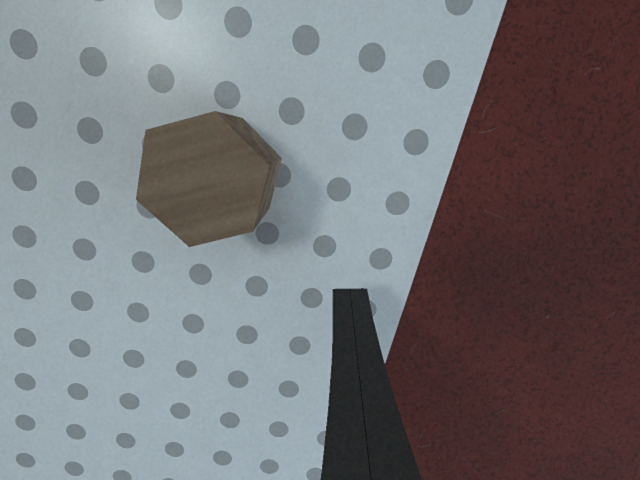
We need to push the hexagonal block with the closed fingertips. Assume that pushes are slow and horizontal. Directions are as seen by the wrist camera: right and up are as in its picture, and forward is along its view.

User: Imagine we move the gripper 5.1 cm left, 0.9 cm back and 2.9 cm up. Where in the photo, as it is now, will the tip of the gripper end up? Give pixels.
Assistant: (207, 220)

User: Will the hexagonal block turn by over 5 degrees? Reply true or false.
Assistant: true
